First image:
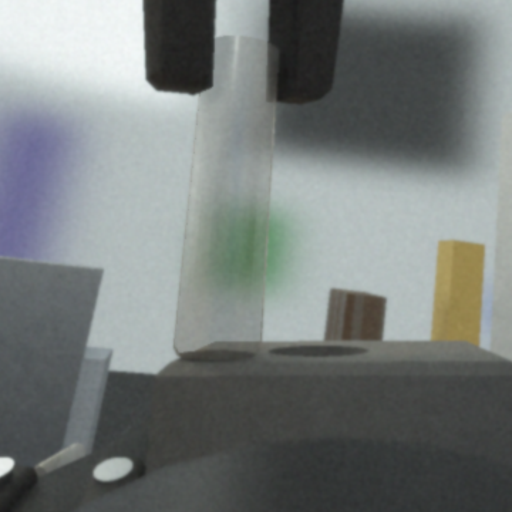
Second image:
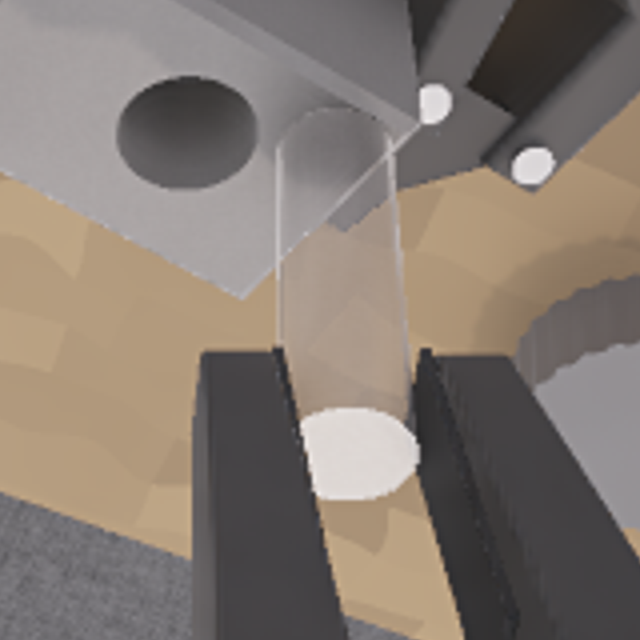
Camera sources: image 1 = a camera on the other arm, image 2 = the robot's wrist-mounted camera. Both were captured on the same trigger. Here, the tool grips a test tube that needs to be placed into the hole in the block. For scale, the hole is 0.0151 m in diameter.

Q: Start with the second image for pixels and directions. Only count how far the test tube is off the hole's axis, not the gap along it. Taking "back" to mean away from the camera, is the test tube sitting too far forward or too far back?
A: too far back
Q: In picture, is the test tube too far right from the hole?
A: Yes
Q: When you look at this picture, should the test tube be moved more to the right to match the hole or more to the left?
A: left
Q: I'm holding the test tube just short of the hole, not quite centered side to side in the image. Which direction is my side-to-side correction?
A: Leftward.
